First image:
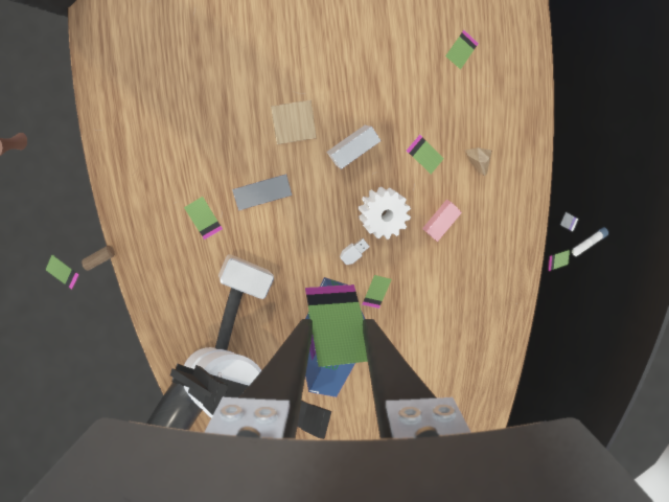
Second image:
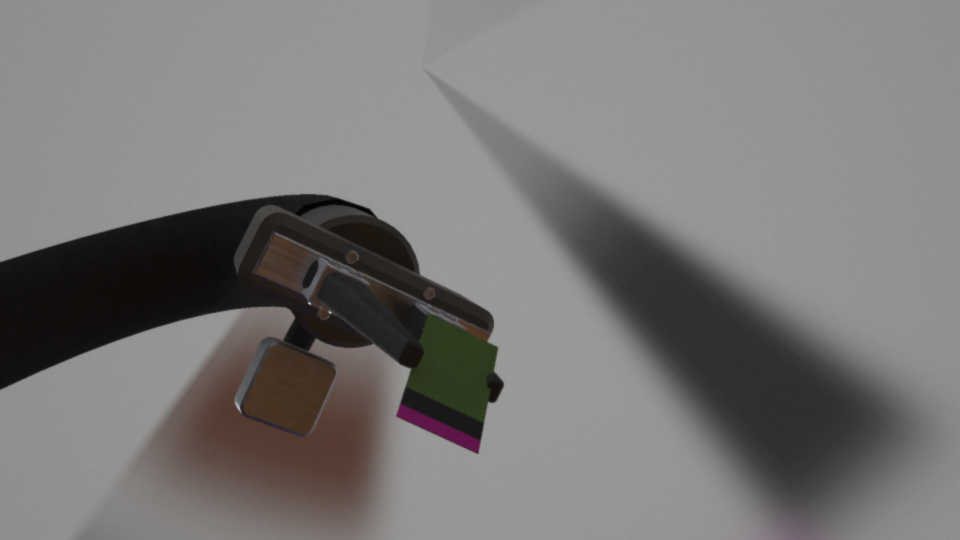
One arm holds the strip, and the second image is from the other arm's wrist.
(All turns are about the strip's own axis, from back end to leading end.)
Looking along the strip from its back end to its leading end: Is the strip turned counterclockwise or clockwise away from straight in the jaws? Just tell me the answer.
Clockwise
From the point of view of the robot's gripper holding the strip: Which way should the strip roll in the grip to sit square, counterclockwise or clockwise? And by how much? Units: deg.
8° counterclockwise
